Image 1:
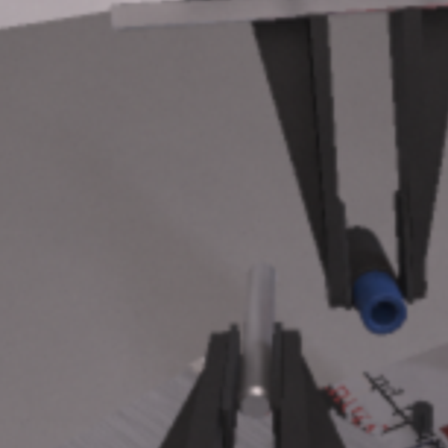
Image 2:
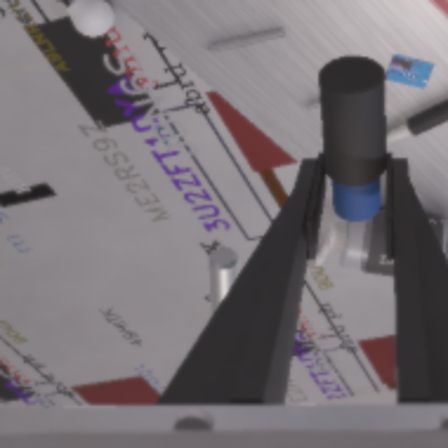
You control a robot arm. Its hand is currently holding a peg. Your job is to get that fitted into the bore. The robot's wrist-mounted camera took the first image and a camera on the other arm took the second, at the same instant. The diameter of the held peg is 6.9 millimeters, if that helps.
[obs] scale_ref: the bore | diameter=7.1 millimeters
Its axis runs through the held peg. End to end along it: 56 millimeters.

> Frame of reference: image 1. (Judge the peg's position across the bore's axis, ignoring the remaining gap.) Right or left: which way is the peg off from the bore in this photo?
It's off to the left.
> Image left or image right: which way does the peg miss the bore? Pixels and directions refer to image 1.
Image left
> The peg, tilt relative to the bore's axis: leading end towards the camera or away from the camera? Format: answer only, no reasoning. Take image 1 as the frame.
Away
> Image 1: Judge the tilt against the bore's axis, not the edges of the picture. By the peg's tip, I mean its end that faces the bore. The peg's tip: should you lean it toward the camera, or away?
toward
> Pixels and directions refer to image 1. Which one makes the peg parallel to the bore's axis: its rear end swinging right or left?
Right
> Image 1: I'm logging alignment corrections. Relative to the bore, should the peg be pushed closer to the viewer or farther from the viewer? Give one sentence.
It should be pushed farther from the viewer.
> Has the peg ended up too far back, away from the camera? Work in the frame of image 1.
No
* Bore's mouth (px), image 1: [384, 315]
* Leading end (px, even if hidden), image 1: [262, 273]
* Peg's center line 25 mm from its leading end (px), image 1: [259, 322]
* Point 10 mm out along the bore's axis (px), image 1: [393, 335]
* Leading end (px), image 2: [223, 256]
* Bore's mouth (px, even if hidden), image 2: [356, 205]
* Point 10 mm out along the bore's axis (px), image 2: [357, 233]
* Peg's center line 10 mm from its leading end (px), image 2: [224, 285]
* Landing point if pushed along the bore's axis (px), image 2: [223, 255]
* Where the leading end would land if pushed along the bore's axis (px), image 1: [262, 272]
